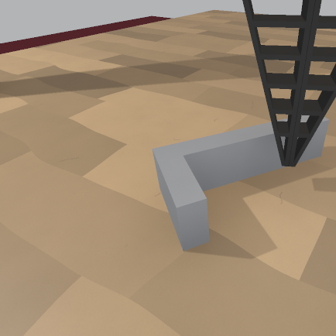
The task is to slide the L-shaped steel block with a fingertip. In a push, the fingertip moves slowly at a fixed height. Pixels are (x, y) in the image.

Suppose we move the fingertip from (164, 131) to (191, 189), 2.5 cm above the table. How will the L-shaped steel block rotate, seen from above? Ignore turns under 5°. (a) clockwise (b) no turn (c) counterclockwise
c
